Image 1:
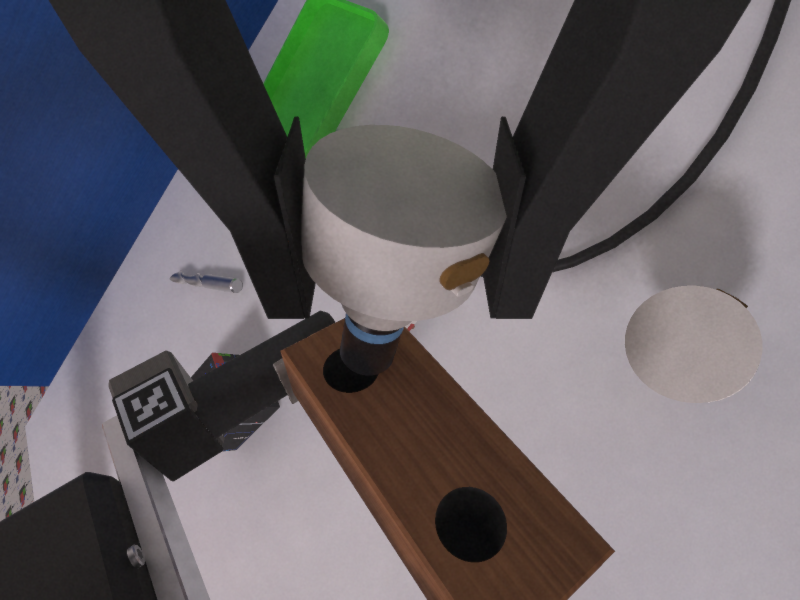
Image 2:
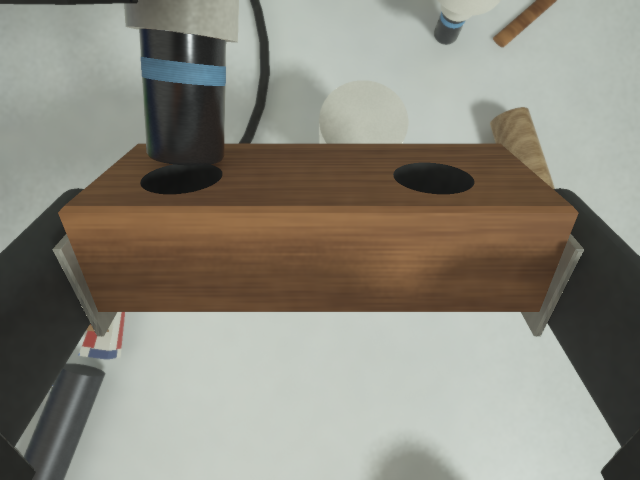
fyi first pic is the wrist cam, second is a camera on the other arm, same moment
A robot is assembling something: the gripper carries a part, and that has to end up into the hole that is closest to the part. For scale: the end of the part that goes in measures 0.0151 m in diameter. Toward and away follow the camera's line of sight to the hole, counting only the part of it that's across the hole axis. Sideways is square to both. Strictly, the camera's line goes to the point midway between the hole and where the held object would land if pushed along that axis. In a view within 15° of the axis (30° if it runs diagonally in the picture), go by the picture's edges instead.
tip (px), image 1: (366, 353)
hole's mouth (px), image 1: (351, 368)
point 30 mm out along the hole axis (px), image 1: (341, 293)
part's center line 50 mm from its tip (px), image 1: (402, 208)
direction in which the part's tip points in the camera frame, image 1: [-0.19, 0.67, 0.72]
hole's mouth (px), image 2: (182, 177)
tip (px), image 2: (186, 156)
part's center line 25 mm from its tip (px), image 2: (183, 19)
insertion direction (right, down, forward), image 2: [0.00, 0.84, 0.54]
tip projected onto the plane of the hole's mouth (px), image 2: (188, 166)
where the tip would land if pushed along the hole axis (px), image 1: (367, 358)
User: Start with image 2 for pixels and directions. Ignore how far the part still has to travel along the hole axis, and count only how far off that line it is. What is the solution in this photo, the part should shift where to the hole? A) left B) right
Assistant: A
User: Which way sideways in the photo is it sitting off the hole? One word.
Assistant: right
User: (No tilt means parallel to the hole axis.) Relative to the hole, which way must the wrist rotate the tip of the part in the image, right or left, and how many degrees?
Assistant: Right, 9 degrees
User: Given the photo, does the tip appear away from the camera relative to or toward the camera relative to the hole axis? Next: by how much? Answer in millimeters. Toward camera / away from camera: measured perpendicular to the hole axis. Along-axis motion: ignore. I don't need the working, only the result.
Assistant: away, 5 mm
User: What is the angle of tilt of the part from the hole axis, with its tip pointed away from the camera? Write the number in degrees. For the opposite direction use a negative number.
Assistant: -6
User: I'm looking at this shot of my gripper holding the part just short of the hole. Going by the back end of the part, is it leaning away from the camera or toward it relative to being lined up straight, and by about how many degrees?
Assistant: Away from the camera, 6°
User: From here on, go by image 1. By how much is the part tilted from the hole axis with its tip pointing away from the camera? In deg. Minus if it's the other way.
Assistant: +2
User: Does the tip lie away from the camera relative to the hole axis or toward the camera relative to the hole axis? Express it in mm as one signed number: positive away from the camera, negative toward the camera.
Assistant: +3
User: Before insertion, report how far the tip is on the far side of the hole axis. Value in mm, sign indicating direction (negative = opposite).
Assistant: +3
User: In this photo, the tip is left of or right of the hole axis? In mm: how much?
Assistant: right, 5 mm
